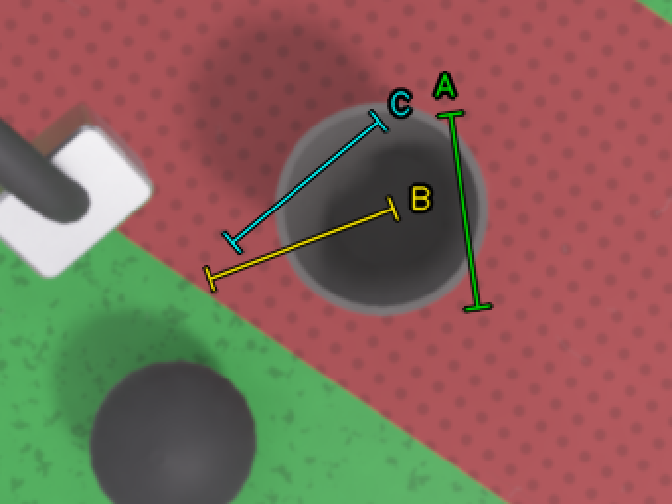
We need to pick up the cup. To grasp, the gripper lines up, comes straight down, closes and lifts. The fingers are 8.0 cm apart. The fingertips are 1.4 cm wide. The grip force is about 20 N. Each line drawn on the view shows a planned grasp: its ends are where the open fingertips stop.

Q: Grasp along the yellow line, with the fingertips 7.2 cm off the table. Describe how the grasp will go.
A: It's held firmly, and lifts cleanly.
